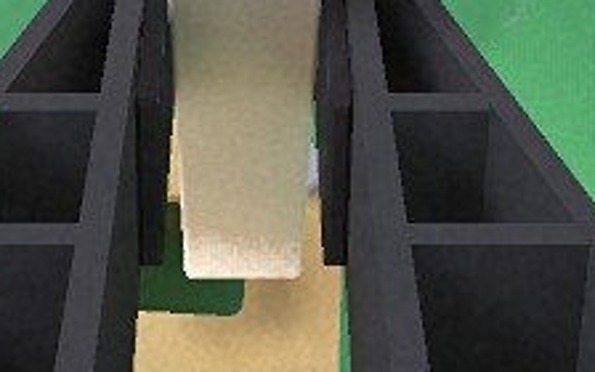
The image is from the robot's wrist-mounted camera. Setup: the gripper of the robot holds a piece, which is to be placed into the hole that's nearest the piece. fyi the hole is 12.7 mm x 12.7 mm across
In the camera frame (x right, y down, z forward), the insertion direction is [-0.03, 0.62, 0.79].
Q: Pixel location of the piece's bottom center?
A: [243, 222]
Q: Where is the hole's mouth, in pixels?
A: [184, 253]
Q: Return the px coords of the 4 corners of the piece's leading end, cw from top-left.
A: [187, 170], [299, 170], [300, 277], [185, 277]
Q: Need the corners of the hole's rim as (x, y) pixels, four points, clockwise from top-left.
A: [128, 192], [250, 199], [242, 317], [115, 309]
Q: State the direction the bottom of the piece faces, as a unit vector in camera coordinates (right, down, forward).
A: [-0.03, 0.58, 0.81]
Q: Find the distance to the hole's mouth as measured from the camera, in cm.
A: 18.7 cm
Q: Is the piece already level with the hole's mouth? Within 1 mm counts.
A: No
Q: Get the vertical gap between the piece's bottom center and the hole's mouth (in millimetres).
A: 8.6
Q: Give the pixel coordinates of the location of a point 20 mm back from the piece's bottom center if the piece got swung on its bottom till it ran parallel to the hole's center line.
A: [244, 125]
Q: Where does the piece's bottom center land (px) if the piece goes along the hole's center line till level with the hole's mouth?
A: [243, 259]
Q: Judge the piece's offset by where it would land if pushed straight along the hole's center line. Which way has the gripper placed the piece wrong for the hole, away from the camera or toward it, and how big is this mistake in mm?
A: Toward the camera, 0.9 mm.
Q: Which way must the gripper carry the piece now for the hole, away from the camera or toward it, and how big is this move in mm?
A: Away from the camera, 0.9 mm.
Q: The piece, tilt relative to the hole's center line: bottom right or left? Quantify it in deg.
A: 0 degrees
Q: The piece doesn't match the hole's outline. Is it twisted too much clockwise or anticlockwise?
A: anticlockwise
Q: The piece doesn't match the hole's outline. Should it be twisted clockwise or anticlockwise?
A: clockwise
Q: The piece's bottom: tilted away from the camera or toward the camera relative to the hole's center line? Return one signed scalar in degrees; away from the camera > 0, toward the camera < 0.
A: 3
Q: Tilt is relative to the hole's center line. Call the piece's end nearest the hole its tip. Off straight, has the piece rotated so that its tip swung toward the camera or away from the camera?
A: Away from the camera
